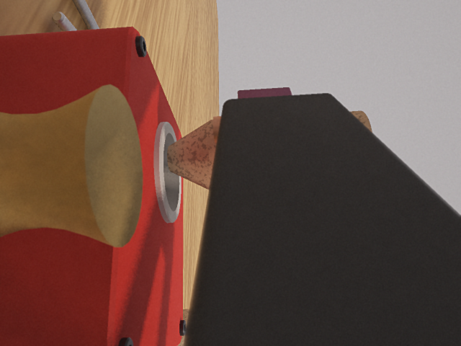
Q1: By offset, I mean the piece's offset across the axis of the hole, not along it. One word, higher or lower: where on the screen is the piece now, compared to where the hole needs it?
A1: higher
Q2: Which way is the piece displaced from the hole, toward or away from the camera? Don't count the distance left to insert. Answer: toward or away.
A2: toward
